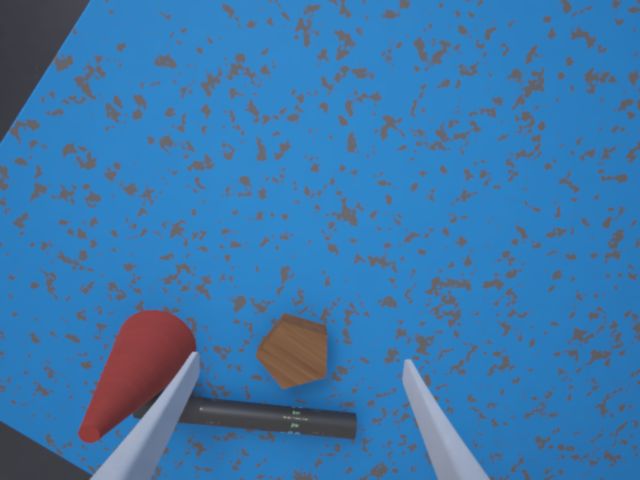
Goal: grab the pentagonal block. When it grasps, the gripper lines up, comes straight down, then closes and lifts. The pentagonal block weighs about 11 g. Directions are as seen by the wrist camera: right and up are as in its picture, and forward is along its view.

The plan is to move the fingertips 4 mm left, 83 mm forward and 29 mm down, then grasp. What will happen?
It's held firmly, and lifts cleanly.

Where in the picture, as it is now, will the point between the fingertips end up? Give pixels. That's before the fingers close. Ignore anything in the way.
(302, 368)

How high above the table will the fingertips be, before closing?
8 mm

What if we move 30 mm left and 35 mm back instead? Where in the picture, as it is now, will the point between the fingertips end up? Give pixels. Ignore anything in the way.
(202, 402)

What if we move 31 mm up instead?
(302, 291)

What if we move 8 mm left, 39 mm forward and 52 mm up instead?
(290, 240)
